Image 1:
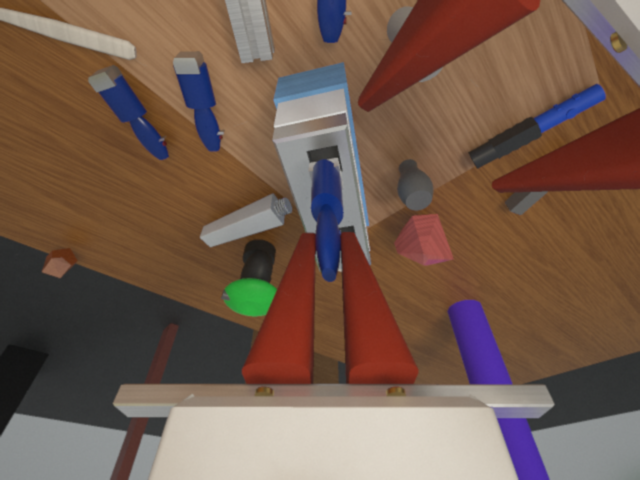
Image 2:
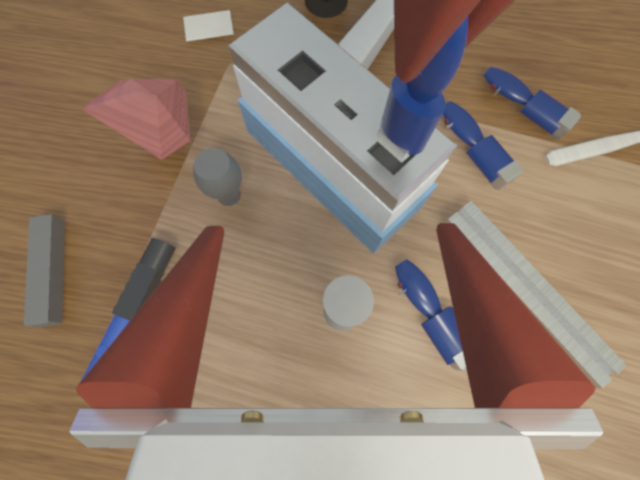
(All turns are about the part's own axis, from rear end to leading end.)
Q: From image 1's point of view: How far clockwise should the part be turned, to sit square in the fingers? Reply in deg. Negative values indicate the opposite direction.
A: 11.0
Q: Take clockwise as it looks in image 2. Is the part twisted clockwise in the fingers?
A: no
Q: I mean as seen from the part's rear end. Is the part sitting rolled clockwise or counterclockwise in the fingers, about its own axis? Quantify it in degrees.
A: counterclockwise, 11.0 degrees
